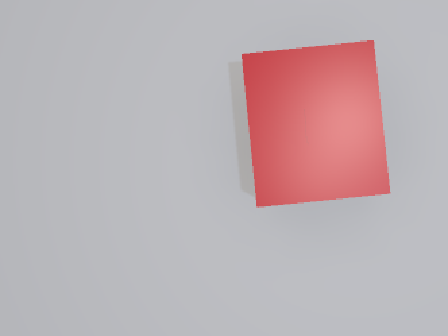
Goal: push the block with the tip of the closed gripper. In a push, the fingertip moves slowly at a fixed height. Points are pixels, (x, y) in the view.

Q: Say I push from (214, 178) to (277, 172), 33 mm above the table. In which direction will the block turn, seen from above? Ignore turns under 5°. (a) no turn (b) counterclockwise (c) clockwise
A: b

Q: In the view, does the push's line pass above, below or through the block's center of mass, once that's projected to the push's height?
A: Below it
